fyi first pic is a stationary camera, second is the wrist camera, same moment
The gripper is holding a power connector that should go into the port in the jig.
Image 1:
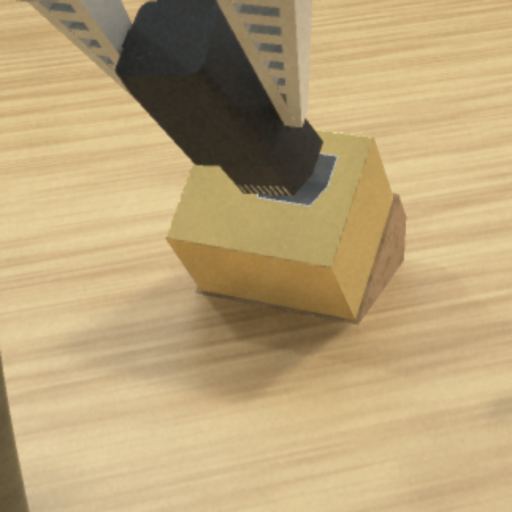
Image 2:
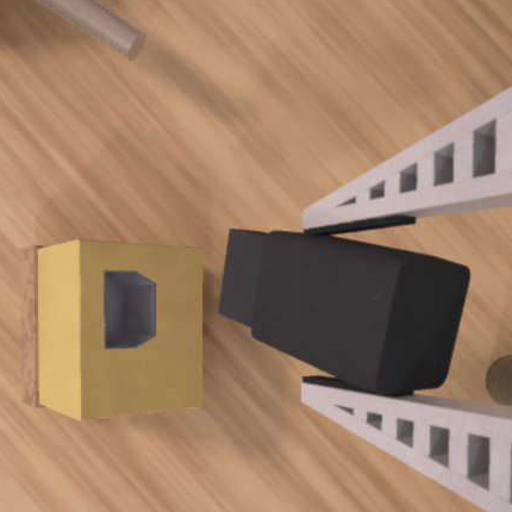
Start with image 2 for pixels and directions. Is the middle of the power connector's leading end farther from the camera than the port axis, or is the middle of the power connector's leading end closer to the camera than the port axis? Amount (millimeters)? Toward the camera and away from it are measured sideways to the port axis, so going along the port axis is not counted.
farther, 14.1 mm
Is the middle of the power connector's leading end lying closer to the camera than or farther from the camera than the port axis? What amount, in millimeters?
farther, 14.1 mm
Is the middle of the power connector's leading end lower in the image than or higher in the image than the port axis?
higher
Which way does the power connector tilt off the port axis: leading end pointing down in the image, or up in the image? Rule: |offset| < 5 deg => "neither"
up
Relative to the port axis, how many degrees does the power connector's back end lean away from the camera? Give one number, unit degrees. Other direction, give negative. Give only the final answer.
-2
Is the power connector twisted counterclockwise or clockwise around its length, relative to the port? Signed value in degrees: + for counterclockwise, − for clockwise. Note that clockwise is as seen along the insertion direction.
0
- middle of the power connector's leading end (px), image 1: [278, 168]
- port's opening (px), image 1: [292, 176]
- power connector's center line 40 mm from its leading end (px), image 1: [188, 59]
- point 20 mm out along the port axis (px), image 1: [272, 133]
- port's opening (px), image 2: [130, 309]
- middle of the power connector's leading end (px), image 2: [248, 272]
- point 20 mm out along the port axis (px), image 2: [170, 310]
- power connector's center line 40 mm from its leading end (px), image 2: [388, 317]
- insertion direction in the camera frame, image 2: [-0.55, -0.03, 0.83]
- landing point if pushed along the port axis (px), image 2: [177, 277]
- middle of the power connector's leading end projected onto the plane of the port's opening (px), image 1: [308, 231]
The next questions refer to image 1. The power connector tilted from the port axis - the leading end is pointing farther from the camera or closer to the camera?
closer
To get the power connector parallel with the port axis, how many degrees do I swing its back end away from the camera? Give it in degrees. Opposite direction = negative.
-9
